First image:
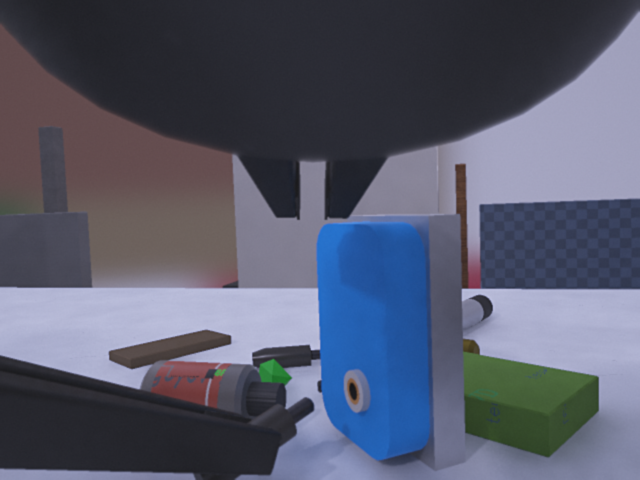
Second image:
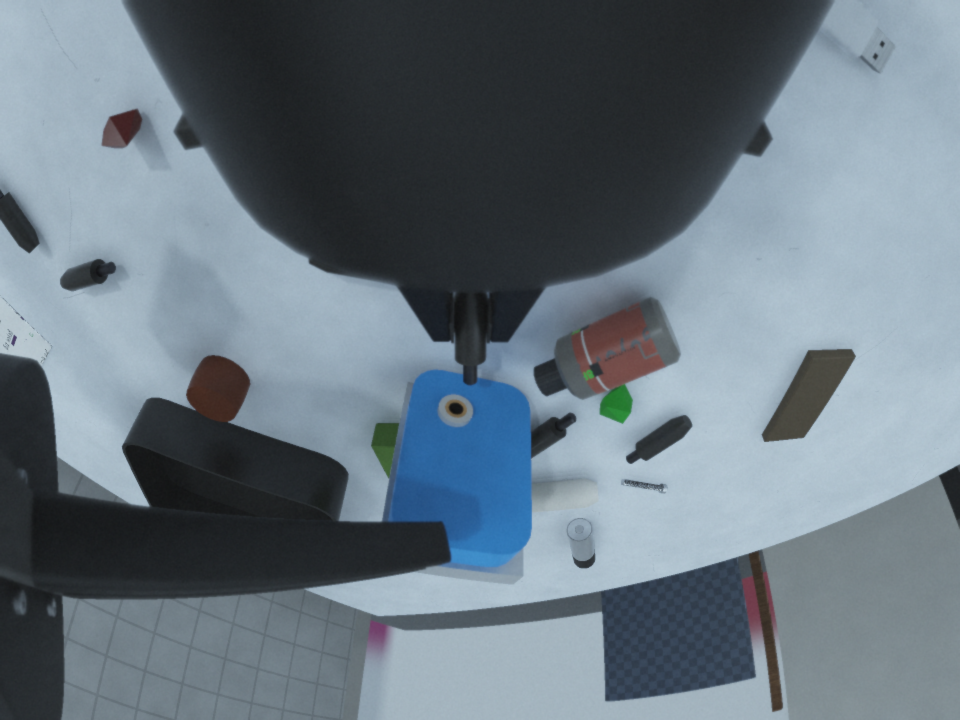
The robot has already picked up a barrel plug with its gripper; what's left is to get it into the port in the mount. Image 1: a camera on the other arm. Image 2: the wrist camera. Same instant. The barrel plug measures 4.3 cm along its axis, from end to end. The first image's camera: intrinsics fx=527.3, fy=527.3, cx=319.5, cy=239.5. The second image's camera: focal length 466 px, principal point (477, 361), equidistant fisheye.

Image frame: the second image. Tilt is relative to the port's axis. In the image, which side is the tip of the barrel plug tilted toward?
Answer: Right

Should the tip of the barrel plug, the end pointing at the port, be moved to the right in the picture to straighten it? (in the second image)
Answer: No

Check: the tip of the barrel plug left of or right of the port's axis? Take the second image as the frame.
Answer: right

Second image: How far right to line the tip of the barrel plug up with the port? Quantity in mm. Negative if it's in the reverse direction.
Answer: -1.5

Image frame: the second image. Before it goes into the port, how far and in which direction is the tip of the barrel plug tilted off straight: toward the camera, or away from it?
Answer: 13° toward the camera

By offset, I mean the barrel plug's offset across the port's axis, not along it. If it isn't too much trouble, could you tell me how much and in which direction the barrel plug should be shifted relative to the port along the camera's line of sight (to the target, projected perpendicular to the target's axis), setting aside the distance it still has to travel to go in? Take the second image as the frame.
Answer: 2.2 mm toward the camera

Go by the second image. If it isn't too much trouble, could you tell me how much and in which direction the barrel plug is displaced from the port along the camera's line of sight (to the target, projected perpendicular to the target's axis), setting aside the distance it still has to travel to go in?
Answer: 2.2 mm away from the camera
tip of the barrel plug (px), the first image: (310, 403)
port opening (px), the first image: (353, 391)
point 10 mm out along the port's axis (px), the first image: (326, 396)
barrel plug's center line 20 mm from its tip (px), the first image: (263, 435)
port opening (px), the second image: (456, 408)
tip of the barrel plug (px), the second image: (470, 382)
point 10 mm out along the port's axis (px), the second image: (461, 393)
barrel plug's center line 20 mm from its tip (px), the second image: (470, 336)
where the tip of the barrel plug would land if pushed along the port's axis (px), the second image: (461, 405)
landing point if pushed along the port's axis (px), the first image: (350, 394)

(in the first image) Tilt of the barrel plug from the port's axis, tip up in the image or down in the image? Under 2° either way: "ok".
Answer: up
